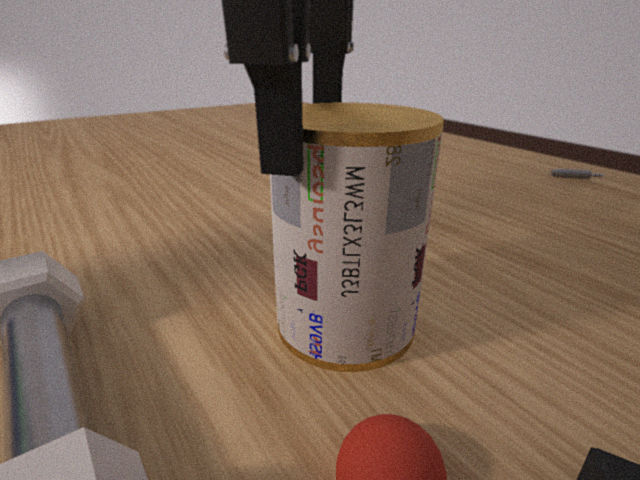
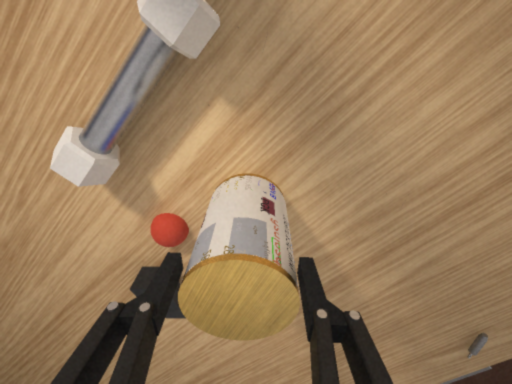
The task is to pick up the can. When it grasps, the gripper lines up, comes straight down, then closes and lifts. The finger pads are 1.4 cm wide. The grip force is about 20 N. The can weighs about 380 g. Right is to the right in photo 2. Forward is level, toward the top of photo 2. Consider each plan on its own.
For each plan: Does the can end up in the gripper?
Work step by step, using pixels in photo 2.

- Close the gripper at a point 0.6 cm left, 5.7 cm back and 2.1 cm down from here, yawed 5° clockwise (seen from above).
Open fingertips: (192, 291) and (281, 299)
Their height above the table: 7.4 cm
Way in: clear.
The fingers overlap it by 3.6 cm from their tips.
They meet a corner or a slope.
That's too steep for friction to hold.
Answer: No.

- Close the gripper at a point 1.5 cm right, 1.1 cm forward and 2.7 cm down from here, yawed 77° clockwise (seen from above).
Open fingertips: (253, 177) and (273, 260)
Their height above the table: 6.8 cm
Way in: a finger hits the can at (265, 311).
Answer: No.
